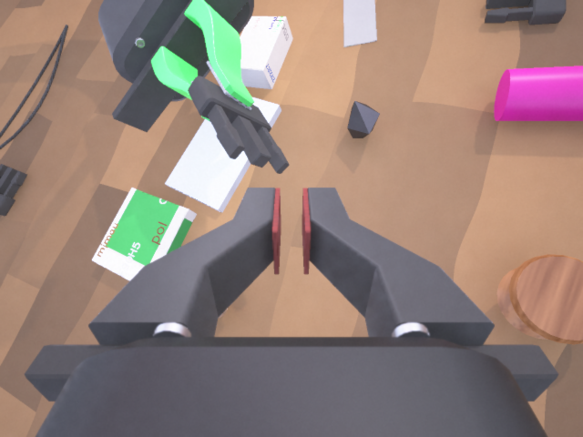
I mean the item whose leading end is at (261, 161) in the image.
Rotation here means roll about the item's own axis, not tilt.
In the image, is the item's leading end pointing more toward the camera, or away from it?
toward
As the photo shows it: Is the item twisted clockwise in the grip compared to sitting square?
no
